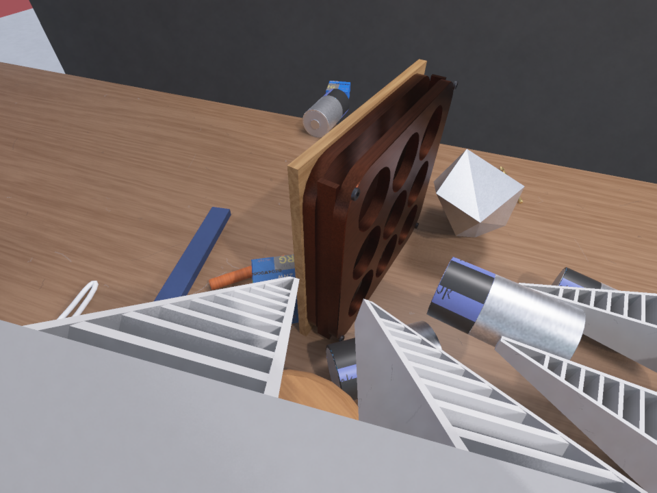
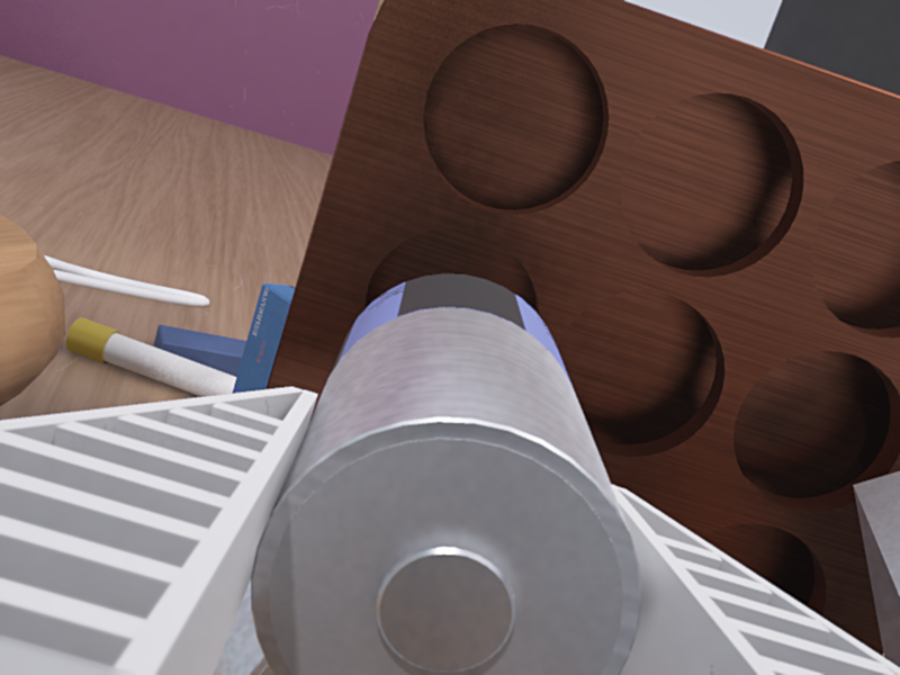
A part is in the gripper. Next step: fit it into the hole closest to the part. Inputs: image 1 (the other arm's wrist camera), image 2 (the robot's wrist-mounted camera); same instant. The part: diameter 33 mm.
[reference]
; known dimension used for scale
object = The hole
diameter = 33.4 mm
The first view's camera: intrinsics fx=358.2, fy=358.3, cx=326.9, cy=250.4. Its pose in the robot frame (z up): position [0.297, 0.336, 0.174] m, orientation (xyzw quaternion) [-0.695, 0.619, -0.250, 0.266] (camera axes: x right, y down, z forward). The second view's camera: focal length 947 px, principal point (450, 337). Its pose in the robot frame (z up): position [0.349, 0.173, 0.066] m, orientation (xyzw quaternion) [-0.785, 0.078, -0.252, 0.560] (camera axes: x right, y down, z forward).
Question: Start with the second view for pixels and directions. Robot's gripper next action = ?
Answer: It's lined up and straight, so push it straight in.
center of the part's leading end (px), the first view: (439, 285)
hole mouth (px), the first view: (367, 253)
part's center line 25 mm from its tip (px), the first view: (487, 307)
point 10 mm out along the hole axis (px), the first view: (383, 260)
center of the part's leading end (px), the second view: (449, 384)
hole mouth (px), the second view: (450, 316)
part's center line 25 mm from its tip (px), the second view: (448, 447)
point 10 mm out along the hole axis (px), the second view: (450, 329)
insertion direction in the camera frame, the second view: [0.01, -0.26, 0.97]
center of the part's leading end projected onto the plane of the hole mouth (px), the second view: (450, 316)
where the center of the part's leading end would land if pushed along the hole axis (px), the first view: (367, 253)
